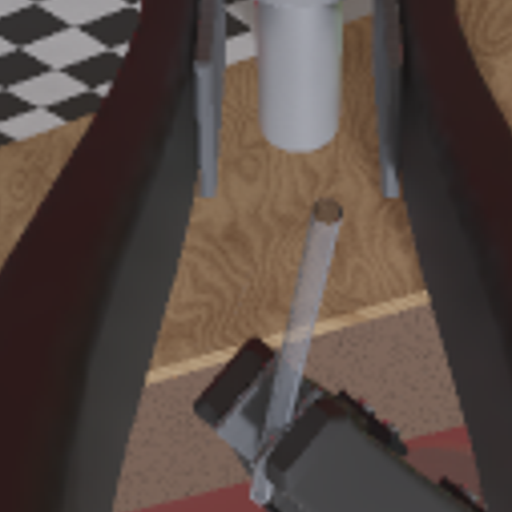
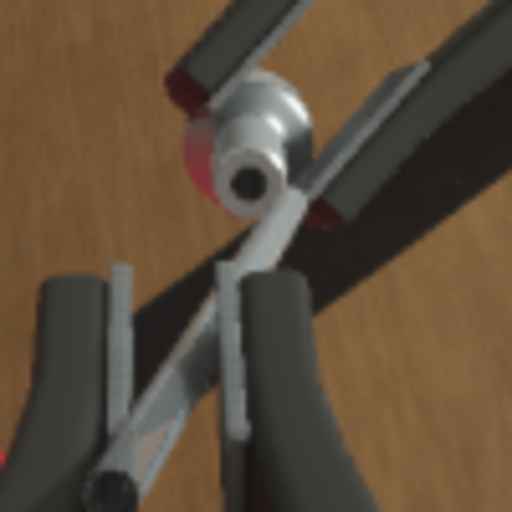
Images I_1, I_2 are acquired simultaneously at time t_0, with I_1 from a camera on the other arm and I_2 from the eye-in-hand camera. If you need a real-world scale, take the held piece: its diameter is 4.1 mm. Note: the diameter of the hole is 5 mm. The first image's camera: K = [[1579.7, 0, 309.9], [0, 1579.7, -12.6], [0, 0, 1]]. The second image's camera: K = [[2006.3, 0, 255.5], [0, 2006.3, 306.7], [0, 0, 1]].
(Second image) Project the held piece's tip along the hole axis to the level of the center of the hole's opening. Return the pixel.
(288, 183)
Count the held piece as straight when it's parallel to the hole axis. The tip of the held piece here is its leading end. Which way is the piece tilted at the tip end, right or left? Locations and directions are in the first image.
Right
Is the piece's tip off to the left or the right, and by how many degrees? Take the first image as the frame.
The right, 6°
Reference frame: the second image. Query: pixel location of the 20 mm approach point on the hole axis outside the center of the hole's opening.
(250, 210)
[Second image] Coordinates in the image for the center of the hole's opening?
(249, 184)
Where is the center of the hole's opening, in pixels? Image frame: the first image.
(299, 120)
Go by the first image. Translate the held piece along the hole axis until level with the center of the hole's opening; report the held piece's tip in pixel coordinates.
(329, 143)
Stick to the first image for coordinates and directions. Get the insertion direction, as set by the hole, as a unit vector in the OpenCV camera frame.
[0.01, -0.65, -0.76]
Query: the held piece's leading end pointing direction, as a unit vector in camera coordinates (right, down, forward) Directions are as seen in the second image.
[0.12, -0.22, 0.97]
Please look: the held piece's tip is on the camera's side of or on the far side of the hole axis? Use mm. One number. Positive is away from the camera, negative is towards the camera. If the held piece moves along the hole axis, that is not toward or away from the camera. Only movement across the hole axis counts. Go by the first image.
-3.5
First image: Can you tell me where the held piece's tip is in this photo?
(327, 210)
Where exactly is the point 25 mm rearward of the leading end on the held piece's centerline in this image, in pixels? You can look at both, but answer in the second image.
(267, 241)
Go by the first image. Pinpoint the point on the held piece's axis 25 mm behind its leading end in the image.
(308, 290)
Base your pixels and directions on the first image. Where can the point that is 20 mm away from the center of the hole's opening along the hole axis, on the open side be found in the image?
(299, 207)
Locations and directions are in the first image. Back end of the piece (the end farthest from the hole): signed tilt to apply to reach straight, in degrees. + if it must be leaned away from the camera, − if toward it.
-5°
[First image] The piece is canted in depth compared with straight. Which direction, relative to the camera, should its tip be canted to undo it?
Away from the camera
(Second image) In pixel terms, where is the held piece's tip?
(290, 203)
